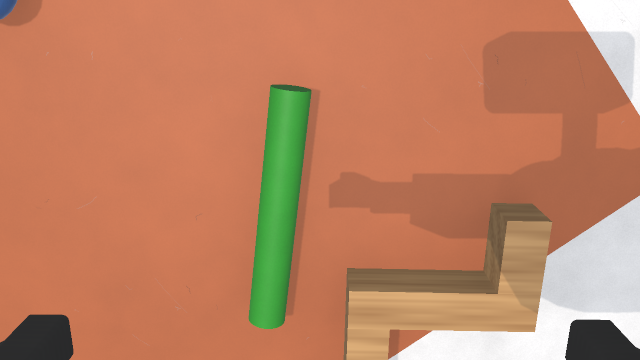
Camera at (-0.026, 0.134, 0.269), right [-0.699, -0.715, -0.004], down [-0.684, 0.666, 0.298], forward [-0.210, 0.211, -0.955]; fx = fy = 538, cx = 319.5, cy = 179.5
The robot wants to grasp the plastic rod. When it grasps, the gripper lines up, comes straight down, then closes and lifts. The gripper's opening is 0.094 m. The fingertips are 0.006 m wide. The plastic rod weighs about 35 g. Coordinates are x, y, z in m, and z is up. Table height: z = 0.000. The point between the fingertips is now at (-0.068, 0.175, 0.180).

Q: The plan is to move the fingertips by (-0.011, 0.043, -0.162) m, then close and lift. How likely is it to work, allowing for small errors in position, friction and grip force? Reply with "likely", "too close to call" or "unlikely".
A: unlikely
